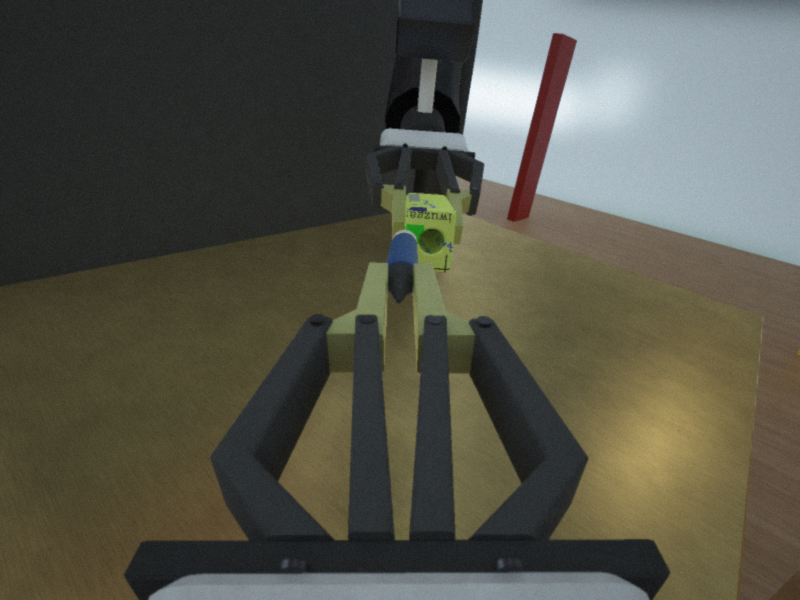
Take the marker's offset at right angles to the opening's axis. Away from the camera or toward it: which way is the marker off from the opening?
toward
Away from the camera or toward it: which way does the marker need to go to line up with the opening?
away
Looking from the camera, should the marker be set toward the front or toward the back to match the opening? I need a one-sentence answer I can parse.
It should be set toward the back.
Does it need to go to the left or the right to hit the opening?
right
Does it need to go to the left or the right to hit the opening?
right
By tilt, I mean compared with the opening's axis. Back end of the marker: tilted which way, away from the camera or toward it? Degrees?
Toward the camera, 5°
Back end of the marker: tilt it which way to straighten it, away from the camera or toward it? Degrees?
Away from the camera, 5°
